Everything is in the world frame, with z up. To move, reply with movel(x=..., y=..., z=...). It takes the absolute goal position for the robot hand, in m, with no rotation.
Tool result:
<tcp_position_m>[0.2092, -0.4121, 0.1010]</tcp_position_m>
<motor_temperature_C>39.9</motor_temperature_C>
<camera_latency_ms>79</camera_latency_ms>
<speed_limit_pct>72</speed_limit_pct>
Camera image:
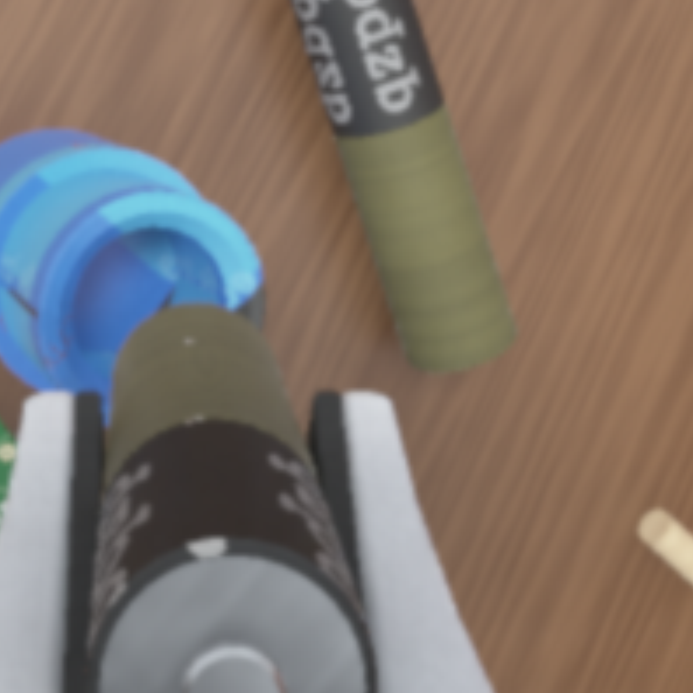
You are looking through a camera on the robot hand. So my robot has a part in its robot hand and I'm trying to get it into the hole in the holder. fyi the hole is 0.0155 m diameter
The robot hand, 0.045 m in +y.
movel(x=0.2092, y=-0.3671, z=0.1010)

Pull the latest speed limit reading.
72%
